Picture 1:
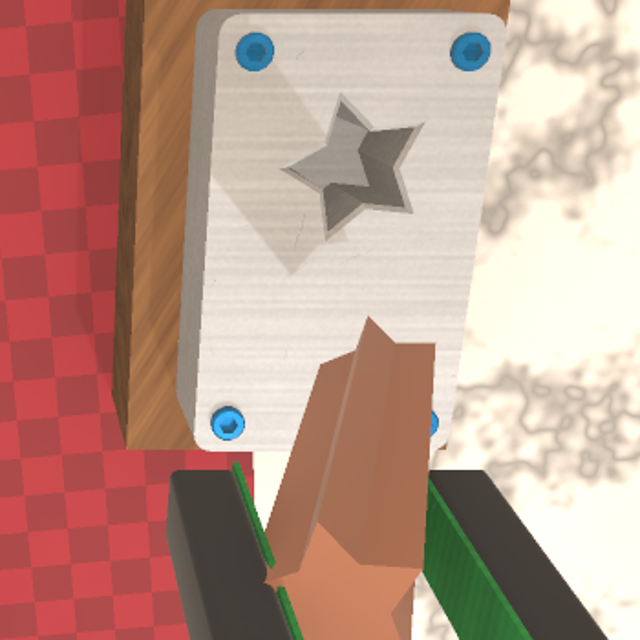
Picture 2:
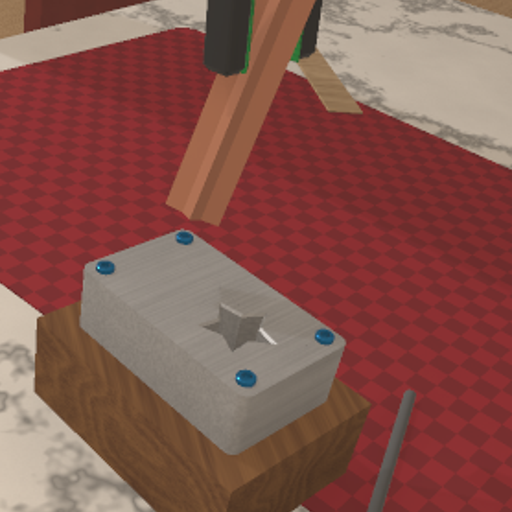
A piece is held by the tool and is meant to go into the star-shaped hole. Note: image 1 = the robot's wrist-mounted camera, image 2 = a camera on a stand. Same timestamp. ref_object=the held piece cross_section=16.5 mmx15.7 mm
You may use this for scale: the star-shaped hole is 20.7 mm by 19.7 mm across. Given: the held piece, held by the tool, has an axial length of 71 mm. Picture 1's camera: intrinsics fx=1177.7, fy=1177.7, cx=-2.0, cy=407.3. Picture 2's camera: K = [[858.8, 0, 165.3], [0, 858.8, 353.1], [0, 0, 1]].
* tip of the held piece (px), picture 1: (380, 370)
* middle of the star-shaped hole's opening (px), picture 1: (356, 168)
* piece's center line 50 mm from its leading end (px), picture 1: (354, 512)
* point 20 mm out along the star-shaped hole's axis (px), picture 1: (396, 190)
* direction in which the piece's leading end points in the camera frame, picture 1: [0.34, -0.34, 0.88]
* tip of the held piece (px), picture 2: (193, 213)
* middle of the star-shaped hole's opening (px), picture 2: (238, 326)
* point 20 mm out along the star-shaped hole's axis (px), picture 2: (251, 270)
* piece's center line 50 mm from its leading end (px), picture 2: (263, 42)
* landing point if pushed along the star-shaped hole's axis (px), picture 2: (181, 282)
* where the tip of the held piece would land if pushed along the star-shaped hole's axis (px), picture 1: (336, 324)
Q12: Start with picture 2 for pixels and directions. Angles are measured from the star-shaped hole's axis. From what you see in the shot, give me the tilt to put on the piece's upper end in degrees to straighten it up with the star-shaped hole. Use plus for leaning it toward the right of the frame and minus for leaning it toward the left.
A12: -12°
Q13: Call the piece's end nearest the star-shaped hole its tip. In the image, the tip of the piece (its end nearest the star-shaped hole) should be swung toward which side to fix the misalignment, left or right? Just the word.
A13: right
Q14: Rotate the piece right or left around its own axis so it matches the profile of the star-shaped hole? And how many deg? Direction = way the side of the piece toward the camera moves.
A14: 0°
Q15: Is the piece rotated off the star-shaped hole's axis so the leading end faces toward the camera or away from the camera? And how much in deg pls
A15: toward, 16°
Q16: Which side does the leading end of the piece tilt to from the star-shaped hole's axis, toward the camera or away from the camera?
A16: toward
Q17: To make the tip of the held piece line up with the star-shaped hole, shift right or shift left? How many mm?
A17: right, 19.3 mm
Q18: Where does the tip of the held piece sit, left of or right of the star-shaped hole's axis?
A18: left
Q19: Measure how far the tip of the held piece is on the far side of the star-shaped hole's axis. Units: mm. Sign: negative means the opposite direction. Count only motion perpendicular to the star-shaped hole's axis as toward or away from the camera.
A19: 17.0
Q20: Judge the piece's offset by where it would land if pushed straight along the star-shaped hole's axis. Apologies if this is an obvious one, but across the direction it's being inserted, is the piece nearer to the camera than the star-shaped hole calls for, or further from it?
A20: further
